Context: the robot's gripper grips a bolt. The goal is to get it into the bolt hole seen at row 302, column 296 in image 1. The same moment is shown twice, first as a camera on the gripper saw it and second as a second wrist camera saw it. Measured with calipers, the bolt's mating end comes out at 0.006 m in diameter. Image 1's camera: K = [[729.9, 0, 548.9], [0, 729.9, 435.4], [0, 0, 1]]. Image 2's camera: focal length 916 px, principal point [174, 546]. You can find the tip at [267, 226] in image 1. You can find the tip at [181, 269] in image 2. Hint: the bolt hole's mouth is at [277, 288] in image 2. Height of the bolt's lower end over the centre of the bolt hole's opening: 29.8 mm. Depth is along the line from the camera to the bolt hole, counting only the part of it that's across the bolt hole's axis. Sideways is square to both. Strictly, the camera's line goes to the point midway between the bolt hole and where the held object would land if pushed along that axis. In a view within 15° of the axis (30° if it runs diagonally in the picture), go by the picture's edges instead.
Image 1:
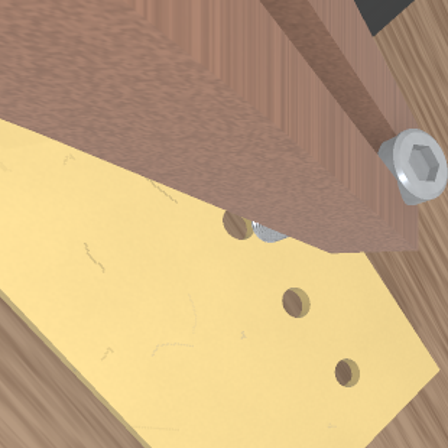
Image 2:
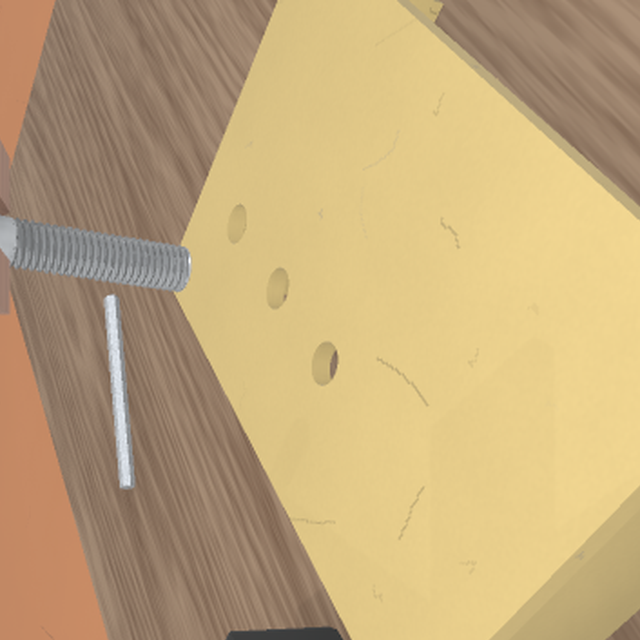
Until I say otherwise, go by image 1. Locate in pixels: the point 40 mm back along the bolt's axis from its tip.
[405, 170]

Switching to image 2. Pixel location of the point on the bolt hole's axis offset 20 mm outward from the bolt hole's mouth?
[172, 272]

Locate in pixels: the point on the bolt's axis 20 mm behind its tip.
[37, 246]

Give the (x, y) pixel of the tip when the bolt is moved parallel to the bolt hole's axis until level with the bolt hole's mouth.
[360, 297]

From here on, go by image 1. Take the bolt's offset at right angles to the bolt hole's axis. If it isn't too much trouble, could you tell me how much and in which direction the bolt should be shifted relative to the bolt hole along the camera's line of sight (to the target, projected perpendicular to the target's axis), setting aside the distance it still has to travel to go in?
17.0 mm away from the camera

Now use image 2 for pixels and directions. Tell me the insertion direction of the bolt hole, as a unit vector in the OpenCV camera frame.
[0.89, 0.00, 0.46]

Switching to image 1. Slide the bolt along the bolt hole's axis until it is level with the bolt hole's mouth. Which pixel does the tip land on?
[196, 254]

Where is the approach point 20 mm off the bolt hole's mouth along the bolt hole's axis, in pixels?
[345, 290]

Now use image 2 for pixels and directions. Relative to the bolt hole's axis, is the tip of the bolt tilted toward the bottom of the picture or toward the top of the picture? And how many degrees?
0°
